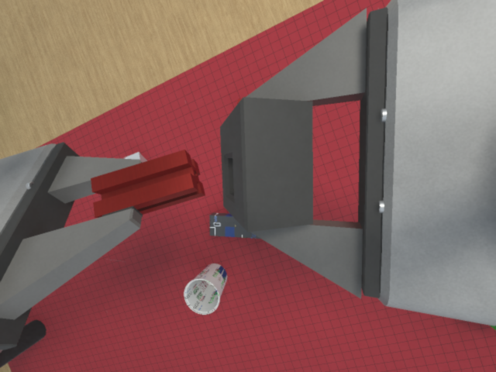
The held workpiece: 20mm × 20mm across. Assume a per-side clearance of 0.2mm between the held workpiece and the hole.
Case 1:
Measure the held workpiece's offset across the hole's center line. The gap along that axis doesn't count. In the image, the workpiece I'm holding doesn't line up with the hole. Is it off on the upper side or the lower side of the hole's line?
upper
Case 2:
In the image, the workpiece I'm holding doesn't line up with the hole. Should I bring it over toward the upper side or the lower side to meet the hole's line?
lower
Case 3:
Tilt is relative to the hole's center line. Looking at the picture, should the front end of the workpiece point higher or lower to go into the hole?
lower
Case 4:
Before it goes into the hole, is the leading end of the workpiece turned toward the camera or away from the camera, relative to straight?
toward
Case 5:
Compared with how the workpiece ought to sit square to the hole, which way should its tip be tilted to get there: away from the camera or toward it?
Away from the camera
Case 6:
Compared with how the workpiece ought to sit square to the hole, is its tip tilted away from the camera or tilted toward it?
Toward it
